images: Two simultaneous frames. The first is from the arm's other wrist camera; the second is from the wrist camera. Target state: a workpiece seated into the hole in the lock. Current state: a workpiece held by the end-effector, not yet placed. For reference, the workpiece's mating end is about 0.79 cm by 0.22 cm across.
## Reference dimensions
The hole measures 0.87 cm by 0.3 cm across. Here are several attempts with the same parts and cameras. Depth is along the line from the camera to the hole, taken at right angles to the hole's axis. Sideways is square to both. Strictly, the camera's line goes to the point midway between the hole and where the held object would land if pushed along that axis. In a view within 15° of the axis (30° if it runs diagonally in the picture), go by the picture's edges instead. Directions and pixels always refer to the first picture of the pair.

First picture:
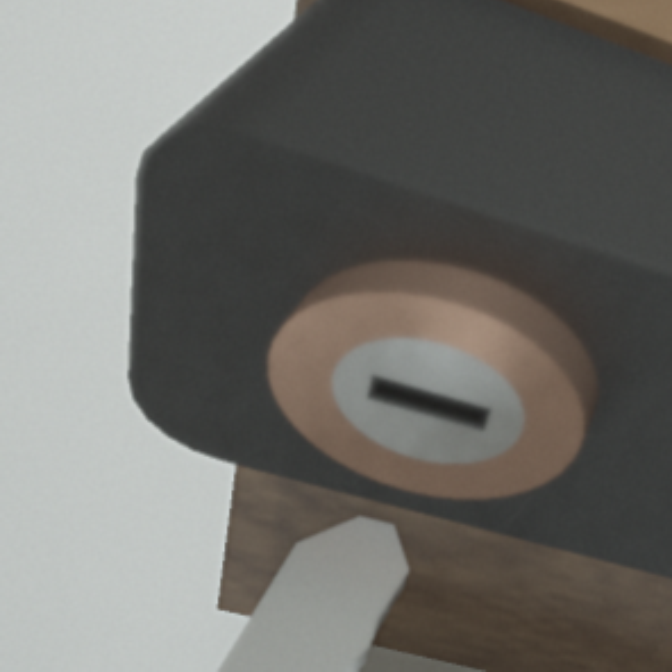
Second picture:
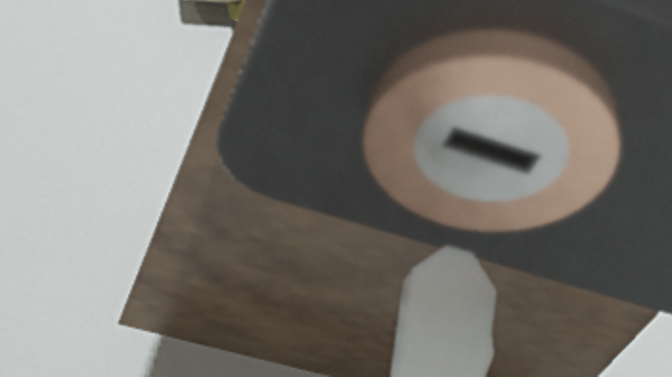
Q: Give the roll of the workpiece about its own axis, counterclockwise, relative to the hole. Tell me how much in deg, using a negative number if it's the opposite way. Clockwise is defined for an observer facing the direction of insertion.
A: 1
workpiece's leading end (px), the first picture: (374, 529)

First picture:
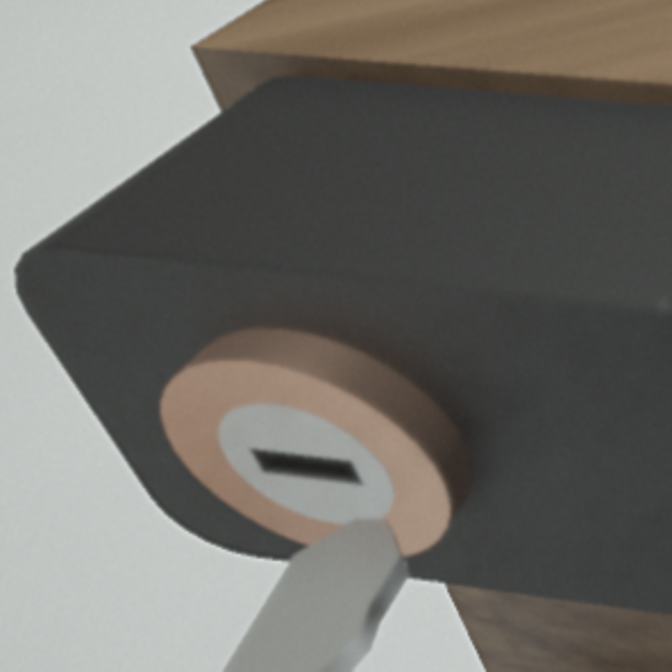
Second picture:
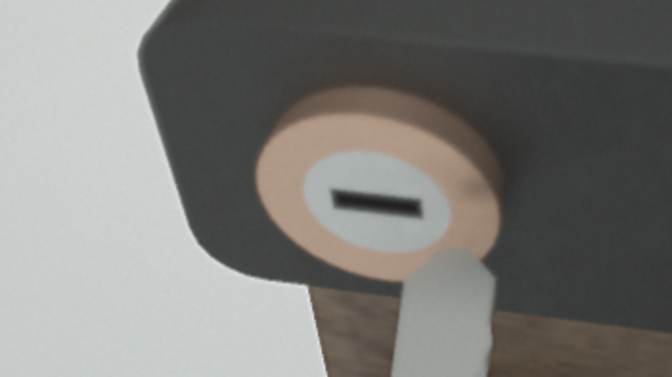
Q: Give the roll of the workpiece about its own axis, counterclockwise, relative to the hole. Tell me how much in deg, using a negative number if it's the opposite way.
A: 0
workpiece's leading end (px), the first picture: (375, 528)
